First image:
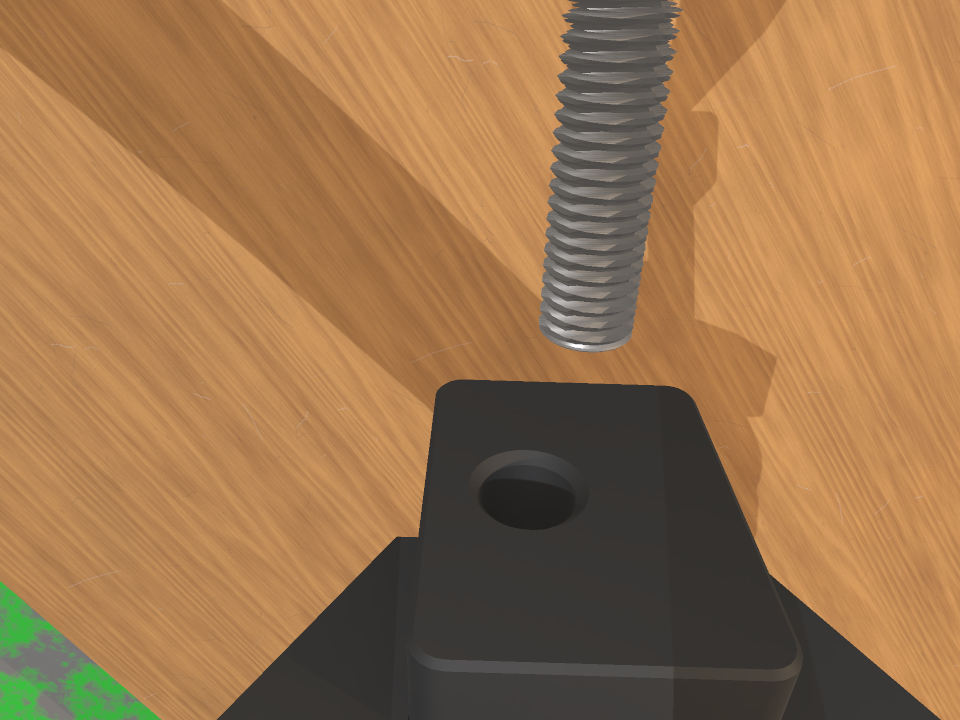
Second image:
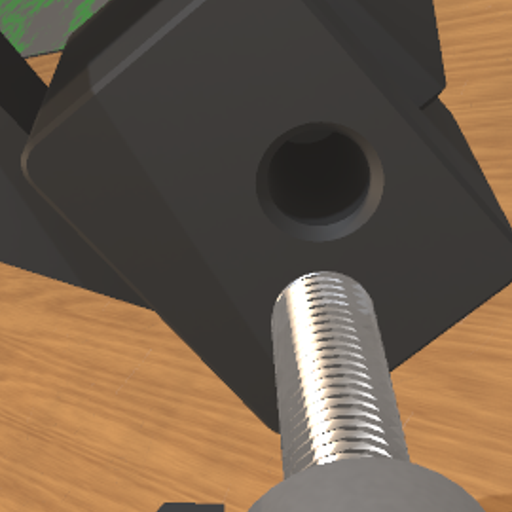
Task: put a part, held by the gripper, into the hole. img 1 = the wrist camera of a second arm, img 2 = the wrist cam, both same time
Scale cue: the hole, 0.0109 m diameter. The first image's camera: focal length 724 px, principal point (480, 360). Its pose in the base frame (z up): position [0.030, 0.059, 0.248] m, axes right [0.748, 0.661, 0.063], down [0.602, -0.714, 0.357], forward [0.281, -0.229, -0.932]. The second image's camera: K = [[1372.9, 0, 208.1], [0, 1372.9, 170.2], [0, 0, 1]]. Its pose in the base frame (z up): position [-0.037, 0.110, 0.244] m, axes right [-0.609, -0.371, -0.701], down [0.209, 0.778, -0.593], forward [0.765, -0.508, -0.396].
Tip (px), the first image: (585, 330)
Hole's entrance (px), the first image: (528, 487)
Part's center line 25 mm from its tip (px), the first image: (614, 76)
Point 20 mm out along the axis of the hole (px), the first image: (541, 327)
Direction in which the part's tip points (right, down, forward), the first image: [-0.03, 0.86, 0.51]
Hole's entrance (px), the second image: (319, 182)
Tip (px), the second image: (323, 316)
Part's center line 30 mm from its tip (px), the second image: (350, 497)
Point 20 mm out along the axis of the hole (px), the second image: (335, 261)
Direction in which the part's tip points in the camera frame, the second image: [0.01, -0.34, 0.94]
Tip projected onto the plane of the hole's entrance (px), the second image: (311, 243)
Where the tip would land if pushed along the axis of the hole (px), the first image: (570, 461)

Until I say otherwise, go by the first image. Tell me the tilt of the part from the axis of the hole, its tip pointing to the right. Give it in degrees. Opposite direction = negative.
0

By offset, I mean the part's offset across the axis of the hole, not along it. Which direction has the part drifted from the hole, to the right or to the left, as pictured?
It has drifted to the right.

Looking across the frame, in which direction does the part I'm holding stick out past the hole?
To the right.

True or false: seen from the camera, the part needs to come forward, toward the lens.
True

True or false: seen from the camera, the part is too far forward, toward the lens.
False

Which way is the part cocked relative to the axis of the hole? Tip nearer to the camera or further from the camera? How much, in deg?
0 degrees

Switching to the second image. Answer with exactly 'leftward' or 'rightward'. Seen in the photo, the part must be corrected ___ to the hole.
rightward
